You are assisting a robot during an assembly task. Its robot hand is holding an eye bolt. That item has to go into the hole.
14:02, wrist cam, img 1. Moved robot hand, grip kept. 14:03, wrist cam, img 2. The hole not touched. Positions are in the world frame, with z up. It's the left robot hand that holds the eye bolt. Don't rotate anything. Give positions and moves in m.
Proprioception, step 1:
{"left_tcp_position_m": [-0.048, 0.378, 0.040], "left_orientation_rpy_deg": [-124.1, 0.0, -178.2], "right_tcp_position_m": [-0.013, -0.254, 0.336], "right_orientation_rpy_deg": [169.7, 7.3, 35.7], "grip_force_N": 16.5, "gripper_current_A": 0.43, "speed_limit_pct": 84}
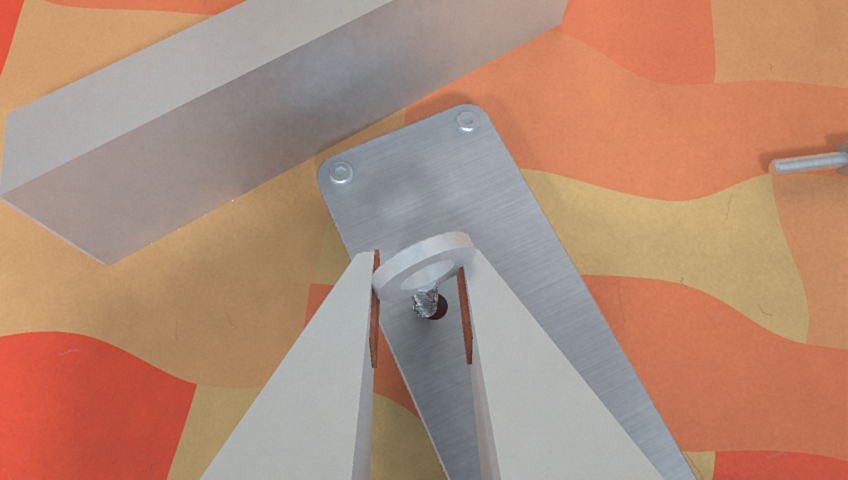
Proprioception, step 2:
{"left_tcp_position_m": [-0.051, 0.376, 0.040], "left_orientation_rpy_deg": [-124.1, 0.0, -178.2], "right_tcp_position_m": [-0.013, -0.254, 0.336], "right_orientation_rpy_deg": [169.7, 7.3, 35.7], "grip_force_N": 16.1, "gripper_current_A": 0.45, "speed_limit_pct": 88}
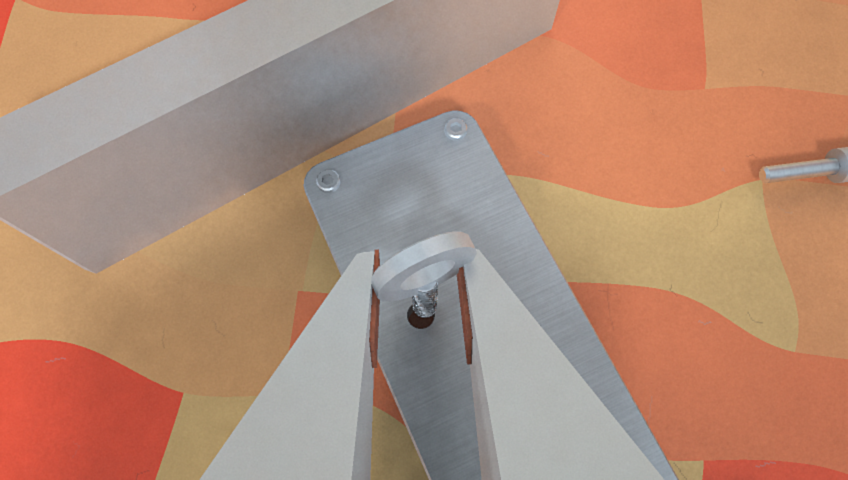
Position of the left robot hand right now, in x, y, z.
[-0.051, 0.376, 0.040]
